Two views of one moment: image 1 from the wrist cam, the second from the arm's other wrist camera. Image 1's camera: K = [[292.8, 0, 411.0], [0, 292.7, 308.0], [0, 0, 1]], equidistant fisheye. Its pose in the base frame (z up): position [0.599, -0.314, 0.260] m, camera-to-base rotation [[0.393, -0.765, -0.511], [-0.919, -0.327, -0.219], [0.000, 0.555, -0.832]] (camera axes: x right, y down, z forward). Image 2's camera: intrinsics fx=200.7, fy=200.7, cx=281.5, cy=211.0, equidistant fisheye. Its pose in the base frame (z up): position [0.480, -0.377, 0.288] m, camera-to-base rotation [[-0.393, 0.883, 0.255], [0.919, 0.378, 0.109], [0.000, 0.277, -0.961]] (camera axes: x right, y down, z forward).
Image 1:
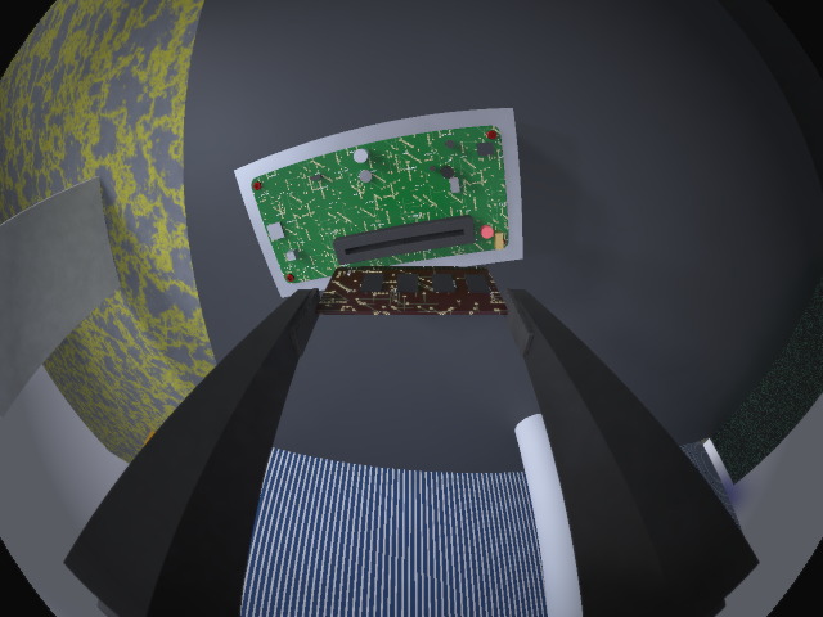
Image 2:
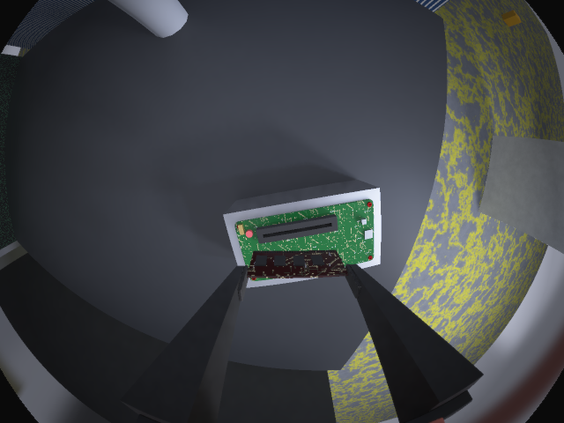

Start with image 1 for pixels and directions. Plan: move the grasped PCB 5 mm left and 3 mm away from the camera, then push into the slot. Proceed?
Not yet. Roll the grasped PCB 10° counterclockwise, as seen from its rear end. Then make that move, and guide it straight in.
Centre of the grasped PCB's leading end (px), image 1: [411, 267]
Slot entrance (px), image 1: [403, 241]
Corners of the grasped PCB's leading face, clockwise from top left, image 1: [339, 266], [483, 266], [483, 269], [340, 269]
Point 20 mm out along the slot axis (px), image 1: [402, 254]
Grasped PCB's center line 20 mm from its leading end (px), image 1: [411, 289]
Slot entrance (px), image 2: [297, 230]
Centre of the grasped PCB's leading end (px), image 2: [295, 251]
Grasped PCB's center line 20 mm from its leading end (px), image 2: [296, 264]
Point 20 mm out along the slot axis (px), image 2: [299, 238]
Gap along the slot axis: 40 mm
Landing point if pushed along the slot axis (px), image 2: [292, 232]
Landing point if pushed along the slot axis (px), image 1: [411, 237]

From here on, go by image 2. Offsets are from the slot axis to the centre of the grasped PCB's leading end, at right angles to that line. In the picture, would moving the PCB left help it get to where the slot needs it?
No
